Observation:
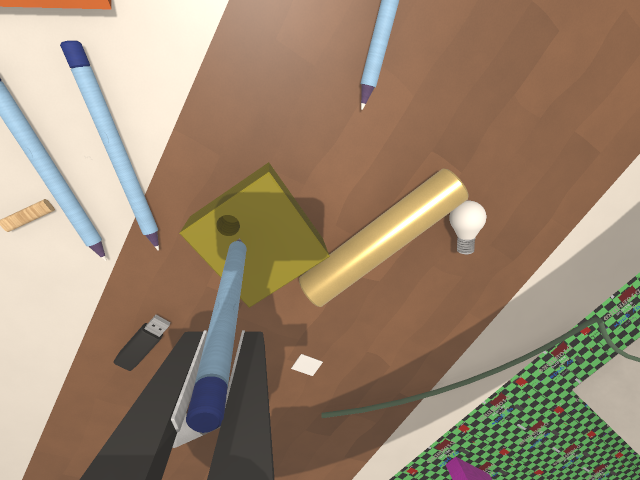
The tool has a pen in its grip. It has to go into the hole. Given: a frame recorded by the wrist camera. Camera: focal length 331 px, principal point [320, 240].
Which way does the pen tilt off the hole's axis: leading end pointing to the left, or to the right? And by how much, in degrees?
0°

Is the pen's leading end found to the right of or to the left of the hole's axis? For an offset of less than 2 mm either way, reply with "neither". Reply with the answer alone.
Right

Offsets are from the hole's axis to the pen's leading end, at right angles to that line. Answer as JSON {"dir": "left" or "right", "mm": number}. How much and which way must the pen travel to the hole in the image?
{"dir": "left", "mm": 8.0}

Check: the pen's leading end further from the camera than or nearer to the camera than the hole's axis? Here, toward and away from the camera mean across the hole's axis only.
Further
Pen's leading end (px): [239, 239]
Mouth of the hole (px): [228, 225]
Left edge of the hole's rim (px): [216, 222]
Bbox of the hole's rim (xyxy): [216, 214, 239, 236]
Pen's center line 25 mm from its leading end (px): [235, 258]
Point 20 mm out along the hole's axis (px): [224, 239]
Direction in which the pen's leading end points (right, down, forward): [-0.14, -0.40, 0.91]
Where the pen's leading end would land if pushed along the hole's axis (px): [239, 238]
